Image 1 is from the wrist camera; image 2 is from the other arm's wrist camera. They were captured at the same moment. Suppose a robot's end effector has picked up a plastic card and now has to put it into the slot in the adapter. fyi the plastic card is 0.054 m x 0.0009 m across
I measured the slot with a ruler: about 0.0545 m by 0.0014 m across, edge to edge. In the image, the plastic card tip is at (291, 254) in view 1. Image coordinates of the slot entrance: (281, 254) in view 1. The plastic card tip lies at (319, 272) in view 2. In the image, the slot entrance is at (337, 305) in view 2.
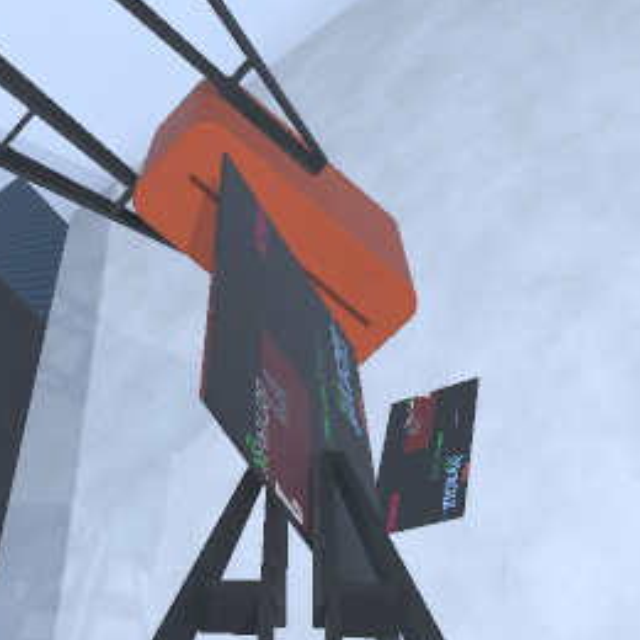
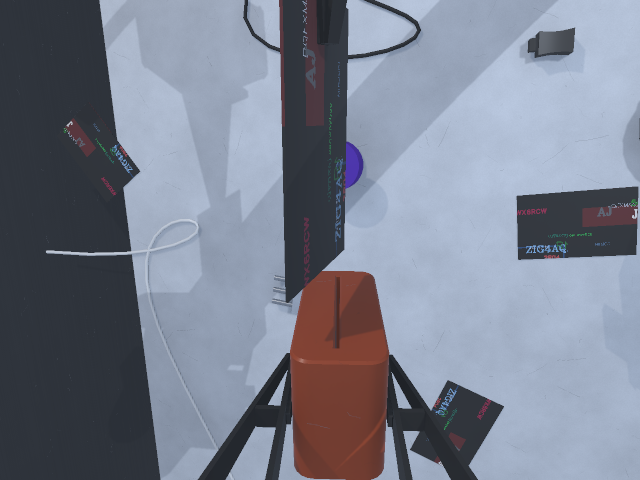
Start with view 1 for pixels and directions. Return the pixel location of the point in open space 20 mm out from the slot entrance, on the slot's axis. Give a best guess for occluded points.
(281, 295)
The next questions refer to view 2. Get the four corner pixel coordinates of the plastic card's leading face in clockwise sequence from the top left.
(287, 301), (341, 250), (343, 251), (290, 301)
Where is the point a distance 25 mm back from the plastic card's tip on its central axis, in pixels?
(320, 199)
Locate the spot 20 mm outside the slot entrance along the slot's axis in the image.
(337, 251)
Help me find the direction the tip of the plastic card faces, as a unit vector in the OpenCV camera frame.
[0.00, 0.96, 0.27]
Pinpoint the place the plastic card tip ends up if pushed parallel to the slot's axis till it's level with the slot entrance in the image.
(320, 308)
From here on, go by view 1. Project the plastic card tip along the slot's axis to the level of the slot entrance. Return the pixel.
(290, 228)
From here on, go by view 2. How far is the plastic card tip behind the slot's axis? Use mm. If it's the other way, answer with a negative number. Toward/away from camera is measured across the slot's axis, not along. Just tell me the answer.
-2.5
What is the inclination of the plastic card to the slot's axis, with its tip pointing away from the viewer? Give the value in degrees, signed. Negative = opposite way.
-2
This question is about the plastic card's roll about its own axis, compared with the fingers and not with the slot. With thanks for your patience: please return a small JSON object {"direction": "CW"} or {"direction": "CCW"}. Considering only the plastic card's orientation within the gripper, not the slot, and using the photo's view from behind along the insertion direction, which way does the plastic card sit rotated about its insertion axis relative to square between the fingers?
{"direction": "CCW"}
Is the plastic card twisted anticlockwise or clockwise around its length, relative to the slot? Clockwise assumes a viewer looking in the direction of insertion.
Clockwise
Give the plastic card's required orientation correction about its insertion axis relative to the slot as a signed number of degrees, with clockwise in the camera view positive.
-17°
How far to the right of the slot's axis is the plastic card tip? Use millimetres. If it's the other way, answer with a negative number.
-6.1
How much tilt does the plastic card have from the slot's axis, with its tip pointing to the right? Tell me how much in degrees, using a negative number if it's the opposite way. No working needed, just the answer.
-1
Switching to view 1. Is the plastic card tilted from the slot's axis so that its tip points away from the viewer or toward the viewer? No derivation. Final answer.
Toward
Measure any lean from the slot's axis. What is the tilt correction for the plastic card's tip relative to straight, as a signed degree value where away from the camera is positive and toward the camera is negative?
+2°
